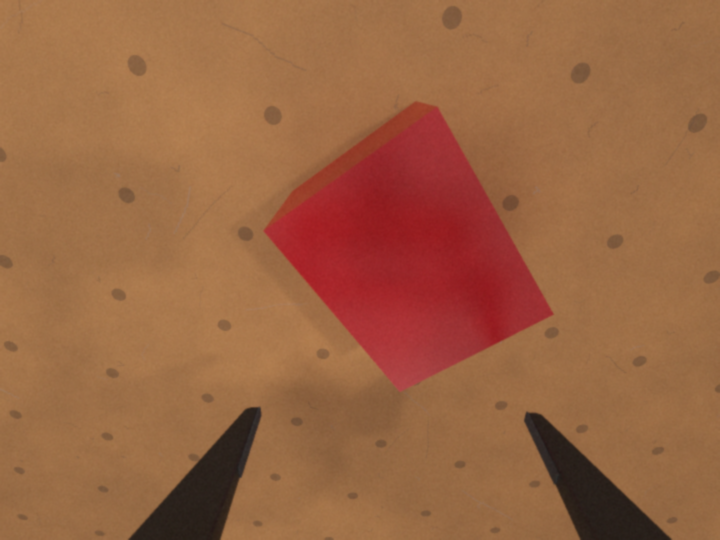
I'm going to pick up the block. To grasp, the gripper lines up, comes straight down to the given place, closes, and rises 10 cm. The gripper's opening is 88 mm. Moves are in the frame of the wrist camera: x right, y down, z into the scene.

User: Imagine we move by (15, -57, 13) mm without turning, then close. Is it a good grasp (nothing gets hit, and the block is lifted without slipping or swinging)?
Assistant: No

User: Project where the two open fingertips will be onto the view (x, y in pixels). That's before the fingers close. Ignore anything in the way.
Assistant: (309, 242) and (548, 246)

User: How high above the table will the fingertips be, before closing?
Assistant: 32 mm
